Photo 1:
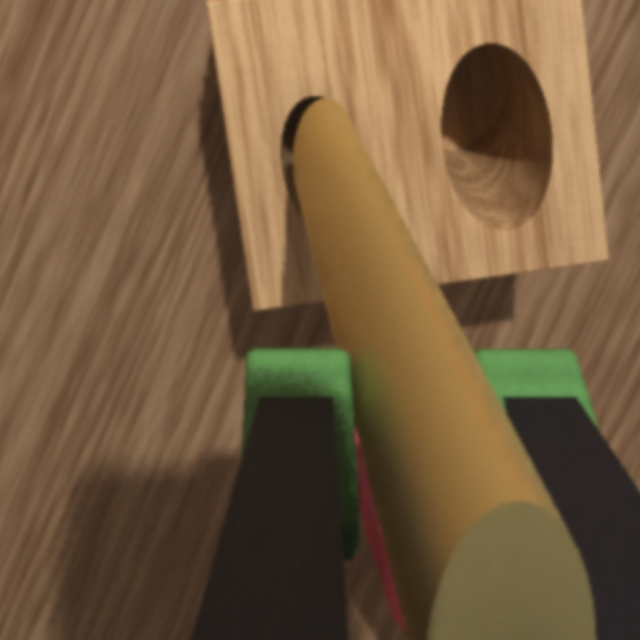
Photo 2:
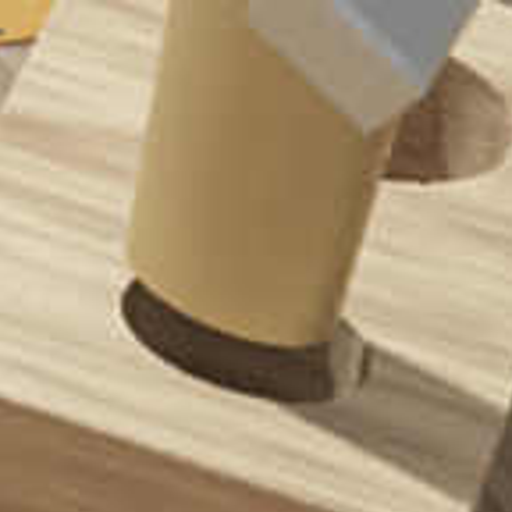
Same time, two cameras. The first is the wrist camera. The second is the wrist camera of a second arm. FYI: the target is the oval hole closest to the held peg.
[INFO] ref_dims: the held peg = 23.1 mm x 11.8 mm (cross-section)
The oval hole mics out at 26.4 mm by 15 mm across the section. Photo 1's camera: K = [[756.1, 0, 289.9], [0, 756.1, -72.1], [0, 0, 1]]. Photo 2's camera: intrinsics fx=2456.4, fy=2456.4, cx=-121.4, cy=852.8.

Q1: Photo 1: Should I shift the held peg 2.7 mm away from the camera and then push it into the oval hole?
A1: Not yet. Swing the held peg's rear end 5° left, pivoting on its leading end. Roll it 8° counterclockwise, as seen from its rear end. Then make that move, and guide it straight in.
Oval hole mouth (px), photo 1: [321, 163]
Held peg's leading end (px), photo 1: [325, 160]
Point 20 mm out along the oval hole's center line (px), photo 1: [328, 212]
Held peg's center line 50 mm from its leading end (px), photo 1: [387, 326]
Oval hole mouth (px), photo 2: [245, 332]
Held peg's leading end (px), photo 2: [230, 284]
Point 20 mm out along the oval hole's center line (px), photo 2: [276, 201]
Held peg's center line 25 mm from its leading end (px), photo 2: [275, 93]
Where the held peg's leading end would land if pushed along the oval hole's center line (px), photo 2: [222, 317]
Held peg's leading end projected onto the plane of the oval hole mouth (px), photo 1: [323, 148]
